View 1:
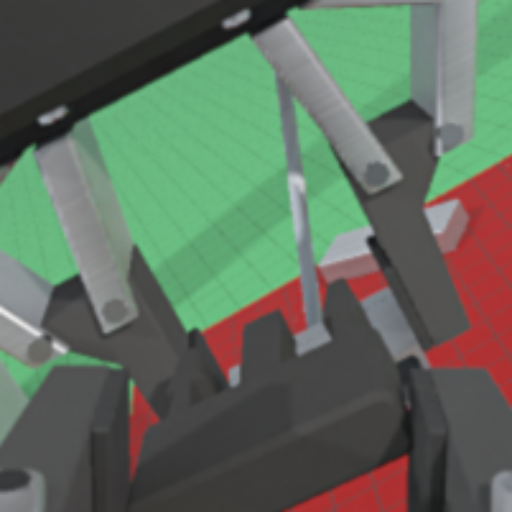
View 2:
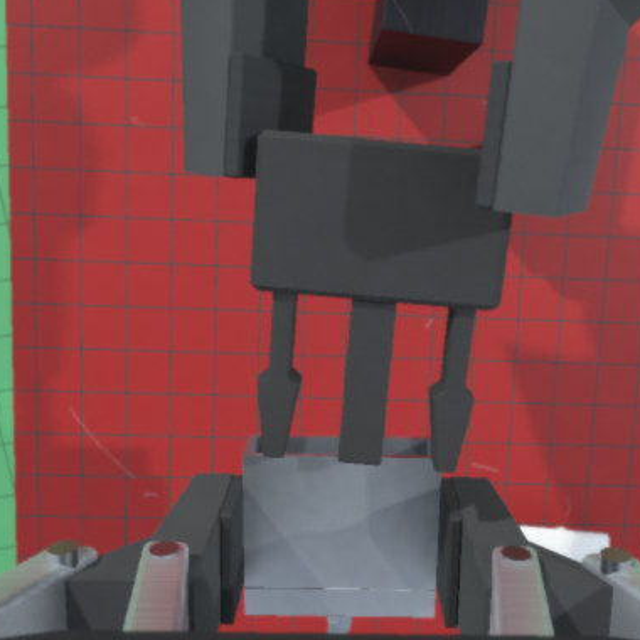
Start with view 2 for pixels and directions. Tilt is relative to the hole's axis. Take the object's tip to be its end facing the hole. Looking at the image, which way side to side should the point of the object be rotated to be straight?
Right
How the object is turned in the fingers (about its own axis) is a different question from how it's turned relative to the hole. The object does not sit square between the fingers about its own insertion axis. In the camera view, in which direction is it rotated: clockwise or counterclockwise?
Counterclockwise
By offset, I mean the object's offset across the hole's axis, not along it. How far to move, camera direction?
23 mm away from the camera.
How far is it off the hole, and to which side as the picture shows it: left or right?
3 mm to the right
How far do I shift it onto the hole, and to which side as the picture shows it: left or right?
3 mm to the left
